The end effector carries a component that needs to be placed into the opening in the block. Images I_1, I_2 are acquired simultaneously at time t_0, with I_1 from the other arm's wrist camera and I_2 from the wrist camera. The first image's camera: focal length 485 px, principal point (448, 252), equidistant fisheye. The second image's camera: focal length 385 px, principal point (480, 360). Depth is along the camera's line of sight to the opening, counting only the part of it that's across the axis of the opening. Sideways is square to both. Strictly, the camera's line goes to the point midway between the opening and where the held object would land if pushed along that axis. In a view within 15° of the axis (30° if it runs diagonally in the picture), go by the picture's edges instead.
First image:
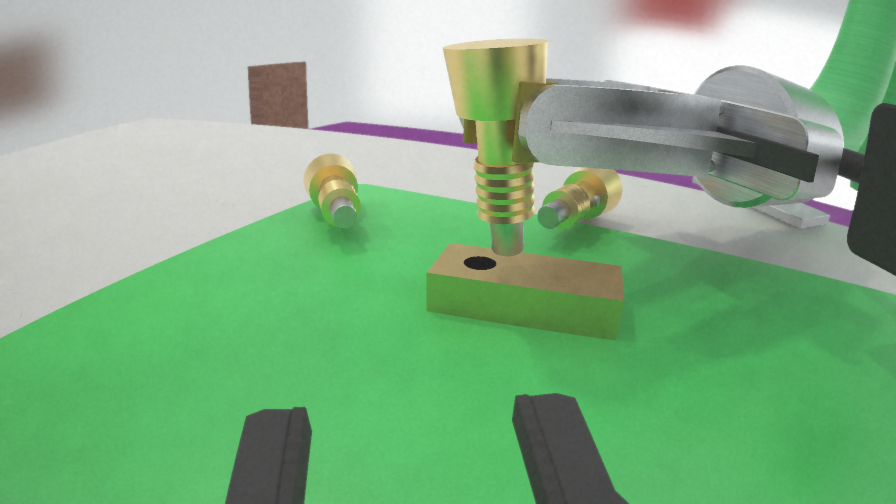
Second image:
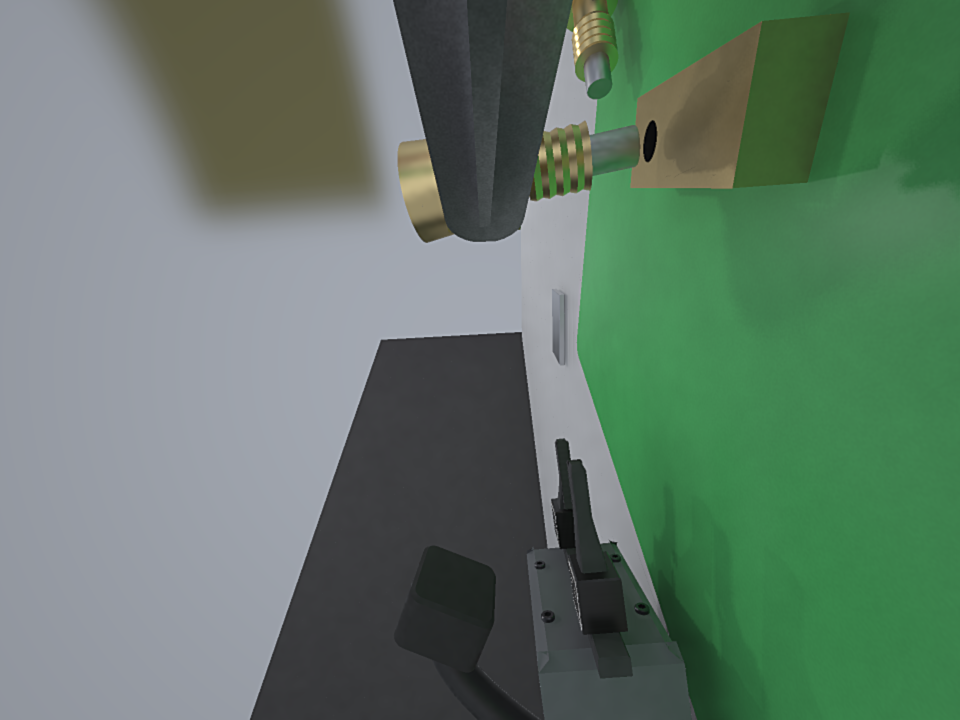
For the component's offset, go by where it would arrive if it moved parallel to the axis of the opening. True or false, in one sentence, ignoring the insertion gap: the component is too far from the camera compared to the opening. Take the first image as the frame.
False, it is not too far from the camera.
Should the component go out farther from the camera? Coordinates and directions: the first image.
Yes
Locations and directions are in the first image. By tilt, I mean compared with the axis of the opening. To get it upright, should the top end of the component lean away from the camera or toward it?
away
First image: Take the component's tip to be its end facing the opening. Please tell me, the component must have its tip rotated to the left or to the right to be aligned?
To the left.
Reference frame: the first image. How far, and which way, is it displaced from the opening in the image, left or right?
9.5 mm right
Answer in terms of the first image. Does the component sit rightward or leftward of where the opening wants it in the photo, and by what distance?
Rightward, 9.5 mm
